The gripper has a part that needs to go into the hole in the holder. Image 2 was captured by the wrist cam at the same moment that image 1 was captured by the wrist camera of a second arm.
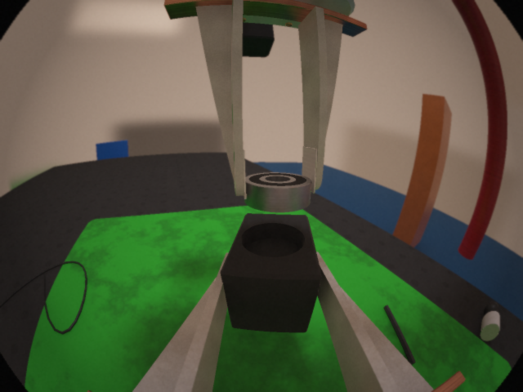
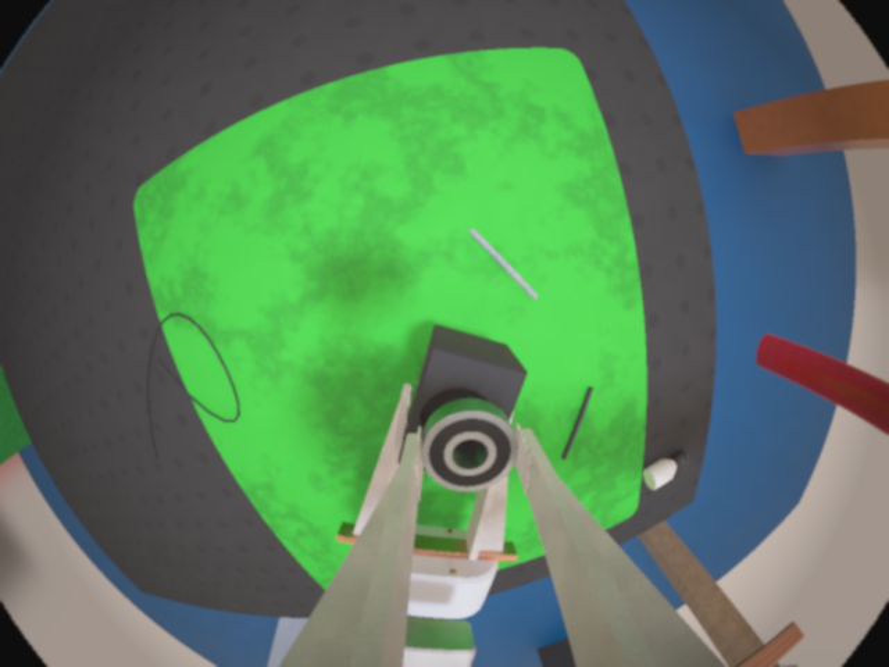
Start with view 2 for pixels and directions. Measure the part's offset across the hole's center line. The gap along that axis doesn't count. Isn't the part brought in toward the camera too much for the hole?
Yes
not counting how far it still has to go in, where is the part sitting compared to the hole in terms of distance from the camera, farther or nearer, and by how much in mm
nearer, 4.6 mm
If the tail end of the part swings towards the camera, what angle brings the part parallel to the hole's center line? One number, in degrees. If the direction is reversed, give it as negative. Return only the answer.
-1
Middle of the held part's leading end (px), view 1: [277, 199]
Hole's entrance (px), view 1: [272, 237]
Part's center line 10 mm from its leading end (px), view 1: [277, 183]
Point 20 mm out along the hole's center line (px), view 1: [273, 208]
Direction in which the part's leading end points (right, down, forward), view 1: [0.00, 0.95, 0.31]
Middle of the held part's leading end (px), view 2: [467, 439]
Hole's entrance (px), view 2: [457, 424]
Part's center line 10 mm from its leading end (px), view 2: [469, 450]
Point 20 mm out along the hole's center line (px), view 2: [459, 444]
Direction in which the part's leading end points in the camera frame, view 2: [-0.02, -0.20, 0.98]
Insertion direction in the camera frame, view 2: [0.00, -0.22, 0.98]
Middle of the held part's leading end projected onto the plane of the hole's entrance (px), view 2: [464, 415]
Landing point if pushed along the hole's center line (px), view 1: [276, 233]
